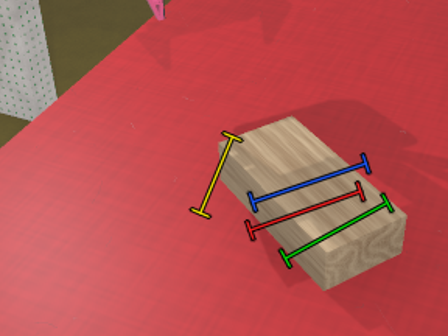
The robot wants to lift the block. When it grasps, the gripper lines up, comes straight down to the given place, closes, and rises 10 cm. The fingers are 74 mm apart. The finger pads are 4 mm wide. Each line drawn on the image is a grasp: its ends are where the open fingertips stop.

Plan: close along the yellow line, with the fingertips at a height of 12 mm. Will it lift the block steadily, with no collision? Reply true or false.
false
